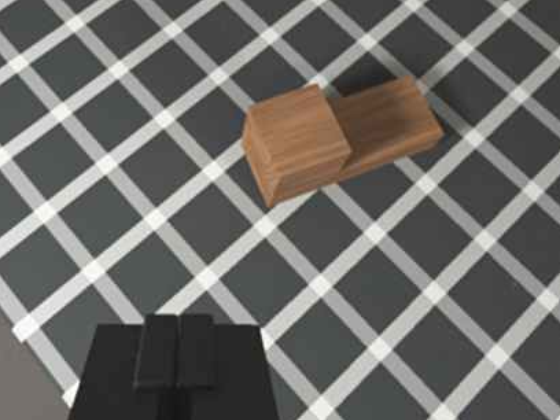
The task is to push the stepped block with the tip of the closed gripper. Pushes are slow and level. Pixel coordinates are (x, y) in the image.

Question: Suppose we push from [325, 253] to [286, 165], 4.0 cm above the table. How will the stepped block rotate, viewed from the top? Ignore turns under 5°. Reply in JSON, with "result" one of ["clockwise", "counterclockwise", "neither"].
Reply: {"result": "clockwise"}

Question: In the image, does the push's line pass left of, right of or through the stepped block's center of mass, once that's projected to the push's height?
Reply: Left of it

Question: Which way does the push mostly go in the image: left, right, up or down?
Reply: up
